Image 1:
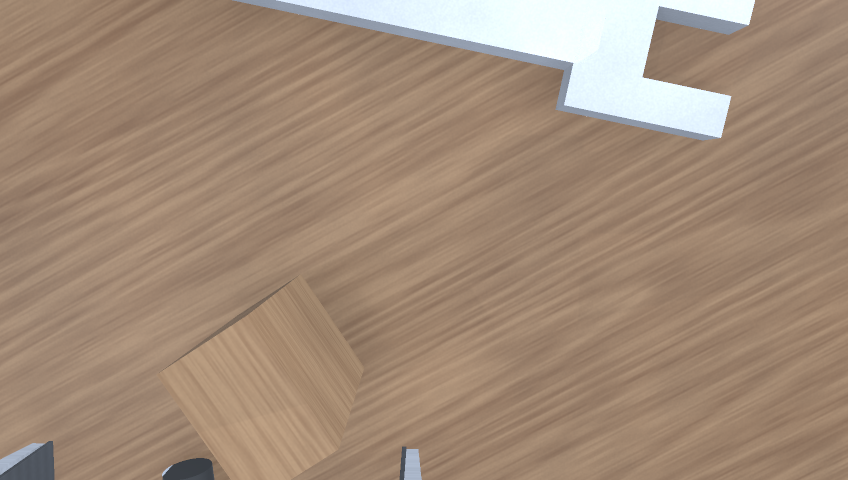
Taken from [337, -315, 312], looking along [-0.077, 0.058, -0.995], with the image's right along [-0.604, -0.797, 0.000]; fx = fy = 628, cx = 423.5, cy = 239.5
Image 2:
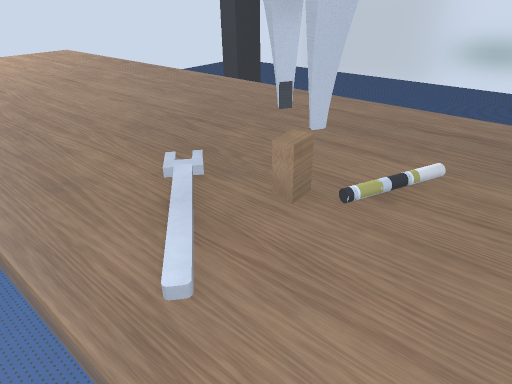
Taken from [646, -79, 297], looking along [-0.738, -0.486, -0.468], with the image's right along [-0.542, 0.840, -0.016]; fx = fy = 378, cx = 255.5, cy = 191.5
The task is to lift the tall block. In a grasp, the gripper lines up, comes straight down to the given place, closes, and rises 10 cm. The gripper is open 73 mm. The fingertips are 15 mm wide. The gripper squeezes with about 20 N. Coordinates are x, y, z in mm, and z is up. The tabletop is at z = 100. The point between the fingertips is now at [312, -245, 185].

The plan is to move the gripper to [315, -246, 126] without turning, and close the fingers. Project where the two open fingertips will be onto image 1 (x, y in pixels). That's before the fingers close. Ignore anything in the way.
[163, 375] and [404, 379]

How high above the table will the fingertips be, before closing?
26 mm

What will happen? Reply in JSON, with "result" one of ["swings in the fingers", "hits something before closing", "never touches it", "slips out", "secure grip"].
{"result": "secure grip"}
